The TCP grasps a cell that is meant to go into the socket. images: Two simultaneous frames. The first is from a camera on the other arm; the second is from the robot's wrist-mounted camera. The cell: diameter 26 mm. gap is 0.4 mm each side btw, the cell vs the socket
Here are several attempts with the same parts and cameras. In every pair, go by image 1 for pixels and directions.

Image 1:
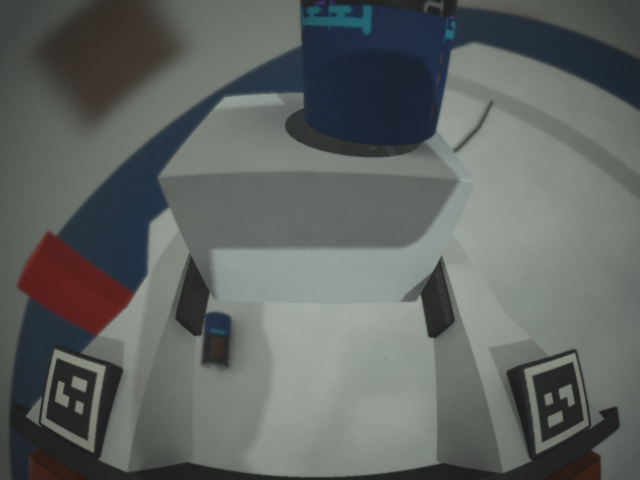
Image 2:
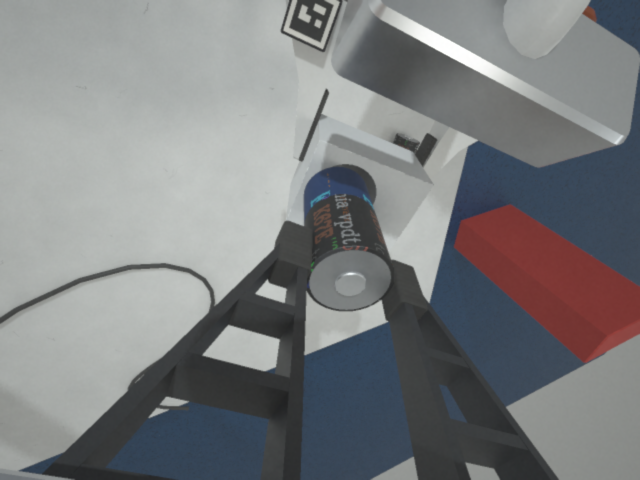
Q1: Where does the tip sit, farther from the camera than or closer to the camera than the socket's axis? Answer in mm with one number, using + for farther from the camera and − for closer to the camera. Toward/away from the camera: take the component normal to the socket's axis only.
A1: 1.8

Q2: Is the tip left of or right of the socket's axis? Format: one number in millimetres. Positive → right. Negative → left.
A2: 3.0

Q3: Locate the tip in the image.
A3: [370, 117]

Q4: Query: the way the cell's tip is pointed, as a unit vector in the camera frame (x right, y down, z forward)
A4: [0.01, 0.67, 0.74]

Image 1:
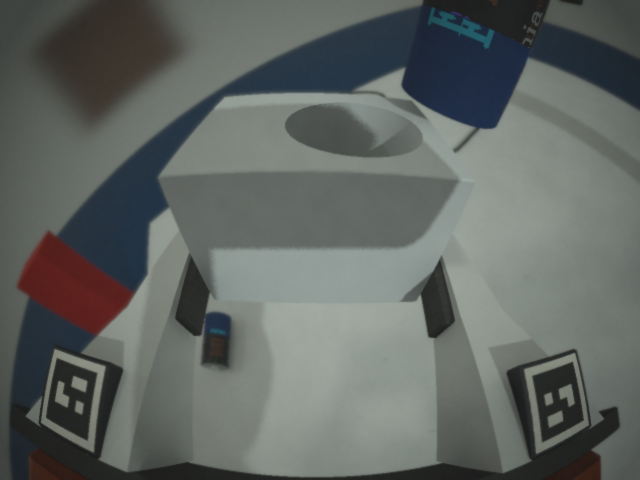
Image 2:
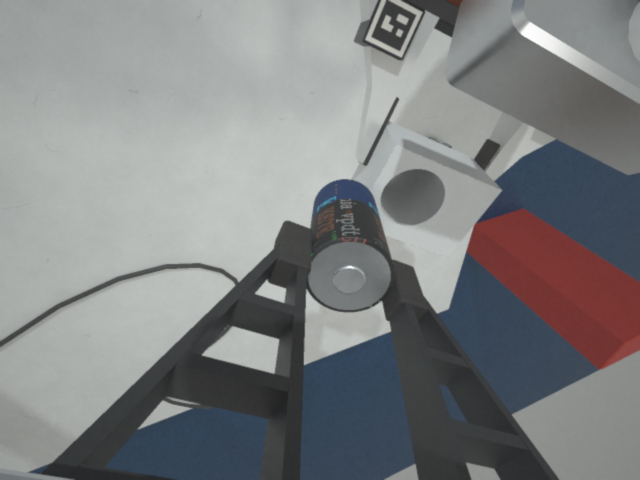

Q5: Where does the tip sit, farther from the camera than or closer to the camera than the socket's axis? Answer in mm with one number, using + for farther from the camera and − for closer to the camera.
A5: 21.1

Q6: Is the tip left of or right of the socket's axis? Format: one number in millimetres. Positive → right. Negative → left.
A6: 19.5

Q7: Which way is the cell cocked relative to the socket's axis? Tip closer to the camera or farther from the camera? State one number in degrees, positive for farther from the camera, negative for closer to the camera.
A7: 4

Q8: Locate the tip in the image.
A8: [450, 101]

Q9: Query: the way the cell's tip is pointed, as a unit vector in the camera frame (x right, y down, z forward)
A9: [-0.11, 0.59, 0.80]

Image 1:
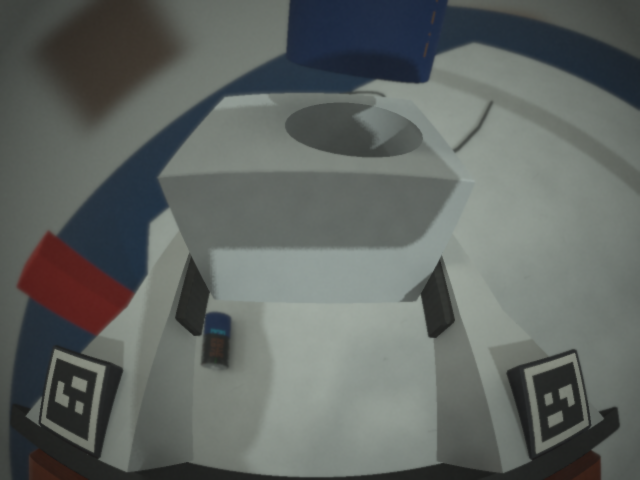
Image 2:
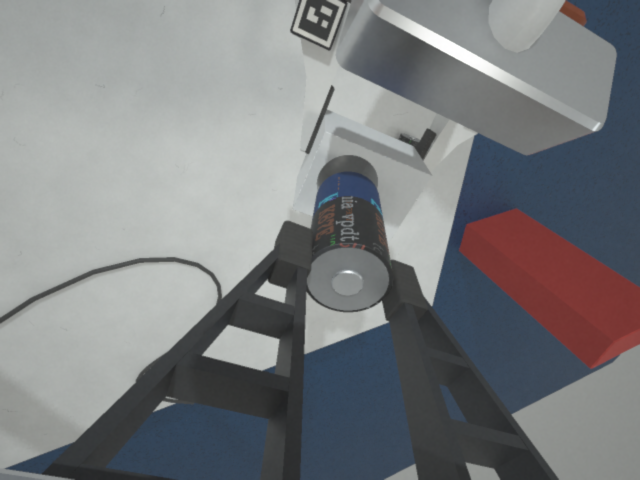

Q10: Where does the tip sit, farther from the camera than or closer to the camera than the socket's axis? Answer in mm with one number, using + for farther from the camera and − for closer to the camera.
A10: 1.9

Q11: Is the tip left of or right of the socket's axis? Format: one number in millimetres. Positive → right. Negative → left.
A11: -0.4

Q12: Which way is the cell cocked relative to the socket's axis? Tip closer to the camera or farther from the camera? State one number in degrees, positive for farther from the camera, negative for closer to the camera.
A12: -1

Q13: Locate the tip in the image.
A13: [358, 64]

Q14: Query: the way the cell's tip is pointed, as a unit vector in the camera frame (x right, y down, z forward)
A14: [-0.10, 0.67, 0.74]

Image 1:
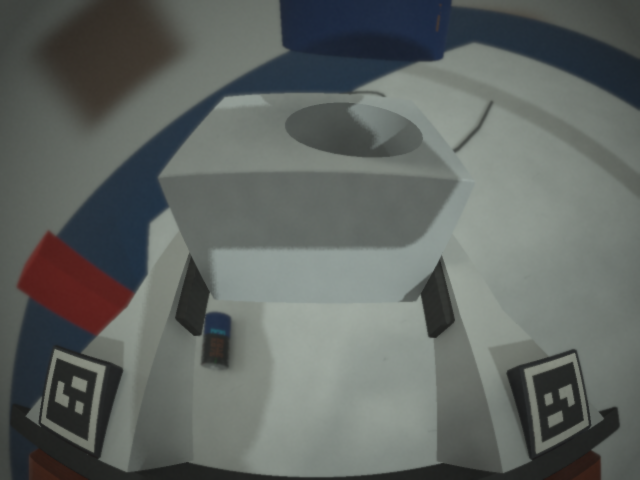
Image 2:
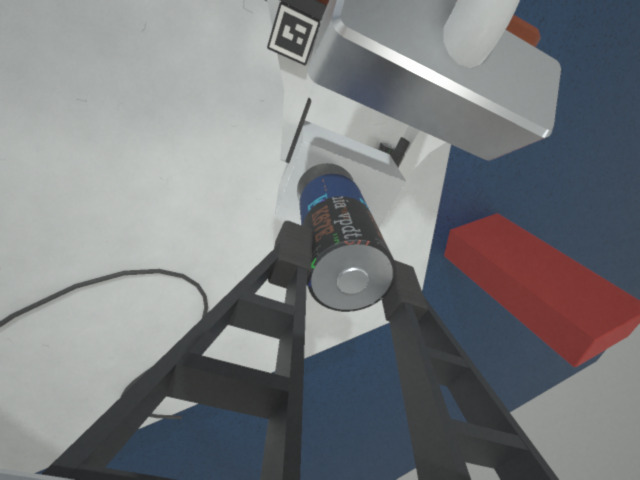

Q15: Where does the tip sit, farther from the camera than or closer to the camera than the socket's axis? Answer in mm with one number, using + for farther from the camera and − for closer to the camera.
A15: -2.3

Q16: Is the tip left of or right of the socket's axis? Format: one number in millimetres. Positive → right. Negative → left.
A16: 0.2

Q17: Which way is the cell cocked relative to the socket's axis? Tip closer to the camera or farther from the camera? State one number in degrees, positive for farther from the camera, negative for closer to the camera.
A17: 3

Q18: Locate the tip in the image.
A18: [363, 45]

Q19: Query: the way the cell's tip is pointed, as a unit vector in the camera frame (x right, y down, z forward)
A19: [0.01, 0.63, 0.78]

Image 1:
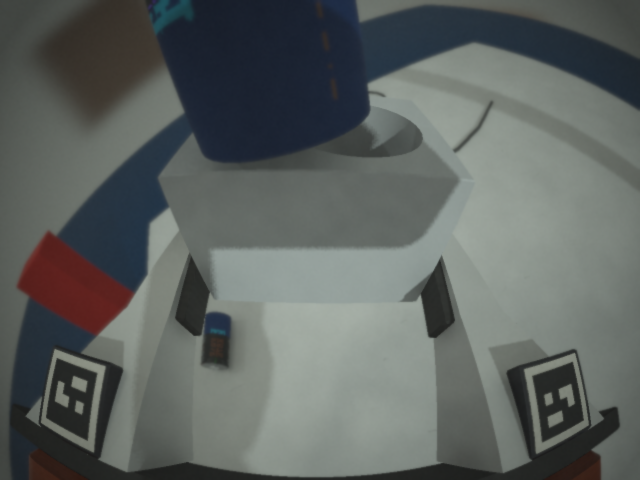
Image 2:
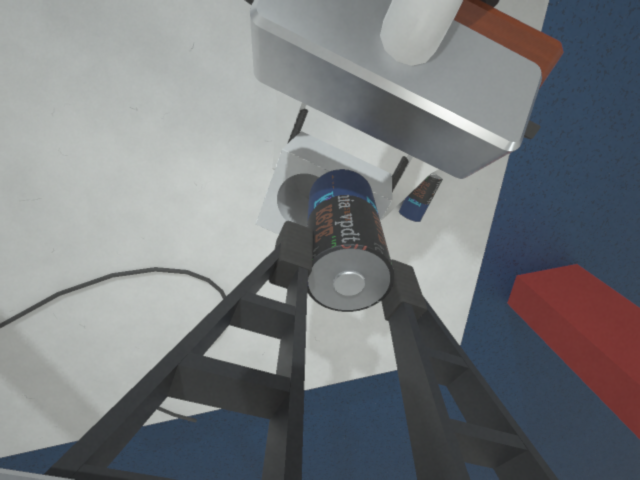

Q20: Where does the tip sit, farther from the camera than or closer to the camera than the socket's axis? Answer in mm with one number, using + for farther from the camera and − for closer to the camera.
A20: -11.1

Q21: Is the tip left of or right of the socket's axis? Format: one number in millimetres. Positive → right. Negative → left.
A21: -12.0

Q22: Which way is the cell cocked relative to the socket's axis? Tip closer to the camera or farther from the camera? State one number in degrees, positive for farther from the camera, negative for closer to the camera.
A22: -2

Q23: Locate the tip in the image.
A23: [283, 120]

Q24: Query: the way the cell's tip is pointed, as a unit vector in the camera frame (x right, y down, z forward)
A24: [0.17, 0.68, 0.71]

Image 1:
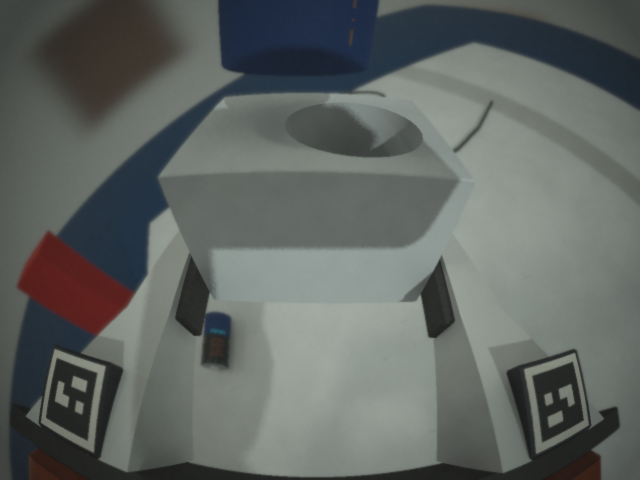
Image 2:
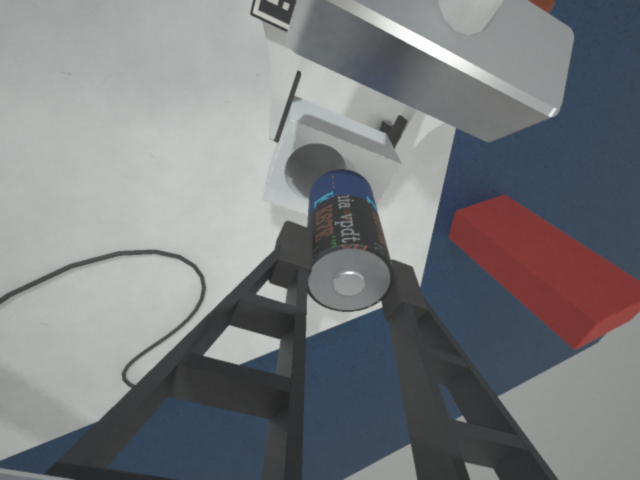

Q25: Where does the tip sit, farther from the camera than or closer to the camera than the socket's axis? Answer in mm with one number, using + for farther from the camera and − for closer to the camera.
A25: 0.8

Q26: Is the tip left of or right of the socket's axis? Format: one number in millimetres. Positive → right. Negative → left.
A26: -11.3

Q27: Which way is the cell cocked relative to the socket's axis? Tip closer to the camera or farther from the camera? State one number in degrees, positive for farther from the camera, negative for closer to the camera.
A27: 1

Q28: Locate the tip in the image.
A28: [295, 60]

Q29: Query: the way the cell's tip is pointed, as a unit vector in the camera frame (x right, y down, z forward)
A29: [-0.07, 0.65, 0.75]
